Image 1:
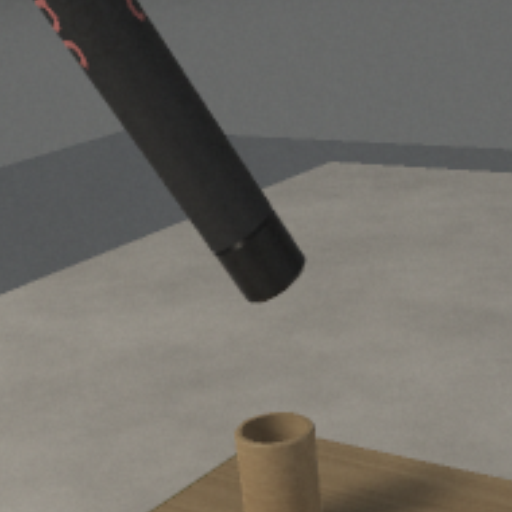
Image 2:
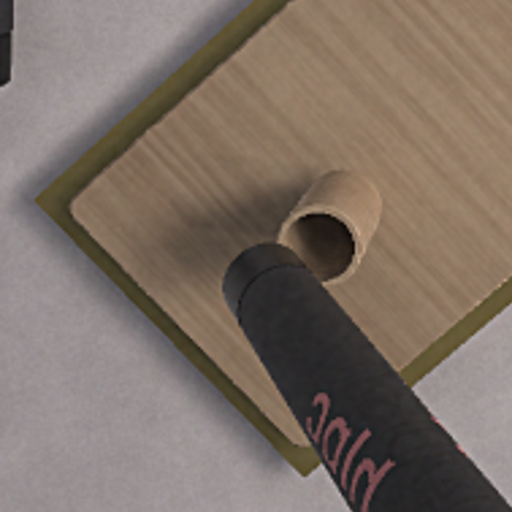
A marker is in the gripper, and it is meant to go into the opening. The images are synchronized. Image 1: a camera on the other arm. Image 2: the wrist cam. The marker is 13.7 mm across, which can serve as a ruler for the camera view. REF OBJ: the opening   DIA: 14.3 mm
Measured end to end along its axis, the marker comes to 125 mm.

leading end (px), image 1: [278, 282]
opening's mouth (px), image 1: [274, 428]
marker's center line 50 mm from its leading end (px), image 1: [109, 34]
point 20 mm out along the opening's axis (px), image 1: [264, 336]
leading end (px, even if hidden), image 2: [262, 280]
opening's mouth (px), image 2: [318, 247]
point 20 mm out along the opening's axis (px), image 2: [296, 284]
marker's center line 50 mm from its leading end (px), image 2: [362, 418]
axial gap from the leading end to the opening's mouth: 3.18 cm
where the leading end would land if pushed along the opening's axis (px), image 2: [303, 221]
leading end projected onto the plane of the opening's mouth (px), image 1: [293, 435]
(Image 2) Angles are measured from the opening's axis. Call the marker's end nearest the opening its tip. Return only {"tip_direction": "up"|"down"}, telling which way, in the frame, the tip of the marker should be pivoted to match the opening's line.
{"tip_direction": "down"}
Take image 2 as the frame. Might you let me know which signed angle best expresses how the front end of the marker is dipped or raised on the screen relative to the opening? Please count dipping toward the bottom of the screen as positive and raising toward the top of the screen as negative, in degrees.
-2°
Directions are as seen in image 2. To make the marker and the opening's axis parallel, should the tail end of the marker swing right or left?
left
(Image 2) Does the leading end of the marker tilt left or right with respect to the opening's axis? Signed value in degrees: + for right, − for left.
-29
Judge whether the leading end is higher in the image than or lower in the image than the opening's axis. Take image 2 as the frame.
higher
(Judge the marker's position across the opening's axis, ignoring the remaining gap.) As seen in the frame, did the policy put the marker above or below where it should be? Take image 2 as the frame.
Above
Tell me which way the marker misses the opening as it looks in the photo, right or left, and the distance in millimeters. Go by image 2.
Left, 2.9 millimeters
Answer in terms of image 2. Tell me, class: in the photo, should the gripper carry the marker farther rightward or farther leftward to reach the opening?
It should carry it farther rightward.
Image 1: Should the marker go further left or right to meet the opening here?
left
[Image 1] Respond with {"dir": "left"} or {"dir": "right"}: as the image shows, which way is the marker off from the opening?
{"dir": "right"}
